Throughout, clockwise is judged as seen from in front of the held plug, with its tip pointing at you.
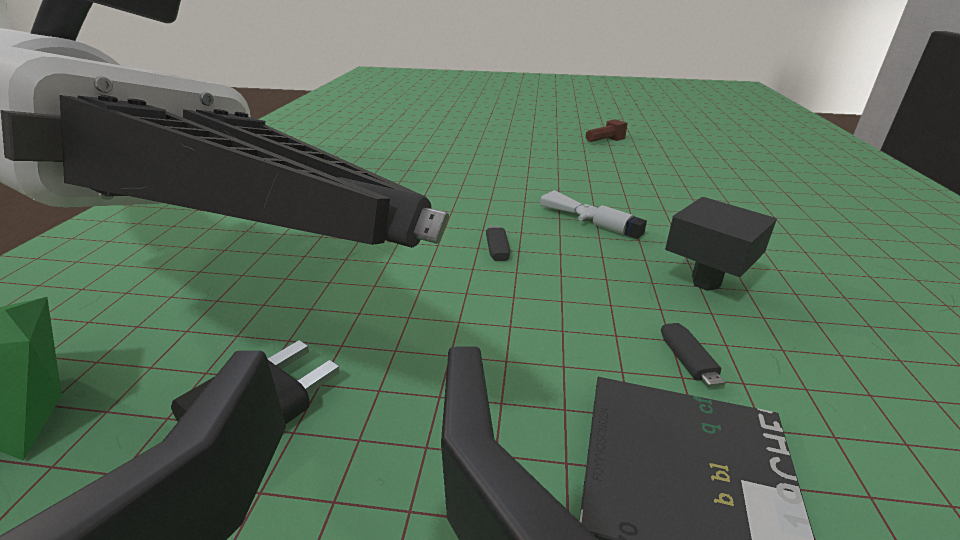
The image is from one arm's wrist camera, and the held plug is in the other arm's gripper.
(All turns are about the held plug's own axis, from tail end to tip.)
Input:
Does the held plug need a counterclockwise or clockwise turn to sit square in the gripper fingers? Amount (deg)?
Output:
Counterclockwise, 26°
